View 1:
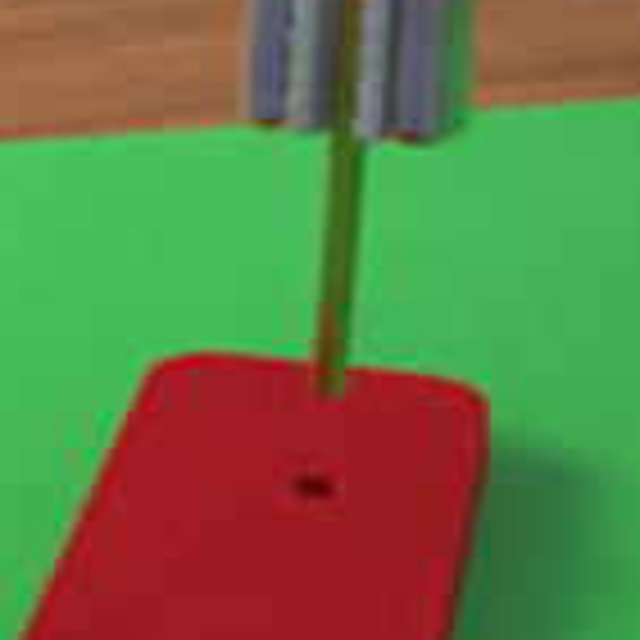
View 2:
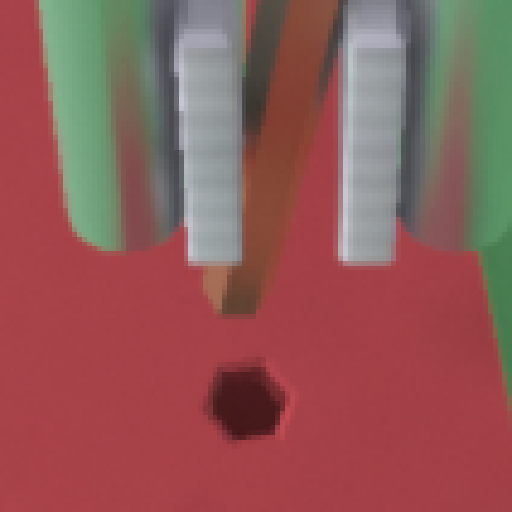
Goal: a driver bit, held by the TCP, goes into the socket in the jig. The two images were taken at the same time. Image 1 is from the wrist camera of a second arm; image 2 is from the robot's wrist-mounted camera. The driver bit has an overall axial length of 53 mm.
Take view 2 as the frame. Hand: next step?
Swing the driver bit's tail end 2 degrees to the left and 3 degrees toward the bottom of the picture, pivoting on its leading end. Roll it 11 degrees anticlockwise, as seen from its tail end. Shift the driver bit 1.0 mm to the right and 5.1 mm toward the bottom of the picture. Then push it straight in.
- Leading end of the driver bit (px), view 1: [326, 391]
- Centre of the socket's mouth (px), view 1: [318, 486]
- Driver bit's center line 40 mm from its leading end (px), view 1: [358, 16]
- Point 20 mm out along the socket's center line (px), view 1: [324, 301]
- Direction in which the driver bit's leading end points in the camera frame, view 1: [-0.06, 0.98, 0.19]
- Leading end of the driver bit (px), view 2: [237, 288]
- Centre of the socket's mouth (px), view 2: [249, 401]
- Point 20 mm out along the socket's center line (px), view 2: [263, 327]
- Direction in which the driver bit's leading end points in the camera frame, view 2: [-0.08, 0.28, 0.95]
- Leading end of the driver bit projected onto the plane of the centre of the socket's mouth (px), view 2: [232, 319]
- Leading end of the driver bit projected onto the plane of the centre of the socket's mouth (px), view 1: [324, 463]

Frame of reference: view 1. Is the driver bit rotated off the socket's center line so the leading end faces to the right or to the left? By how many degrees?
Left, 3 degrees

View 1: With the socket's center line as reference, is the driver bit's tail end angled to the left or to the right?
Right

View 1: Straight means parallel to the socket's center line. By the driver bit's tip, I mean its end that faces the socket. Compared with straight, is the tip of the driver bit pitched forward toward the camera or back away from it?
The tip is pitched forward toward the camera.
